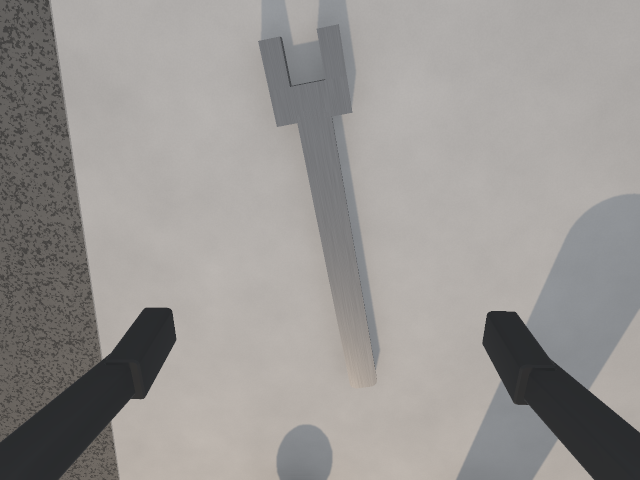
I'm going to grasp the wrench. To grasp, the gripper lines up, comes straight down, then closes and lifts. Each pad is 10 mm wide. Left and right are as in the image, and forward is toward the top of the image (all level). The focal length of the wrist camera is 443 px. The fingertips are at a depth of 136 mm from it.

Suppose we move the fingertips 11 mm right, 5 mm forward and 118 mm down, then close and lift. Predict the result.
It's held firmly, and lifts cleanly.

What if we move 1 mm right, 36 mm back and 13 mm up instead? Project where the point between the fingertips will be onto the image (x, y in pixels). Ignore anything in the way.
(329, 449)

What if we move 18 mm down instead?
(328, 297)

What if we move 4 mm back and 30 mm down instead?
(328, 291)

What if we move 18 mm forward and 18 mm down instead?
(329, 249)
